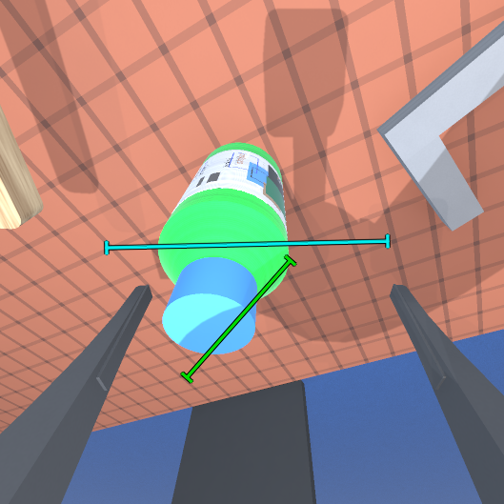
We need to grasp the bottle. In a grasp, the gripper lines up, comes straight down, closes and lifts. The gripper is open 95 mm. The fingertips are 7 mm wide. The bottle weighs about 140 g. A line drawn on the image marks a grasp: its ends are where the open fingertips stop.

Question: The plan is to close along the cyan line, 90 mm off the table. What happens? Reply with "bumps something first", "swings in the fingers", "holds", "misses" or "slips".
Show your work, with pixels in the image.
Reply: Open fingertips: (106, 247) and (387, 241)
Way in: clear.
The fingers overlap it by 22 mm from their tips.
They meet a corner or a slope.
That's too steep for friction to hold.
Answer: slips
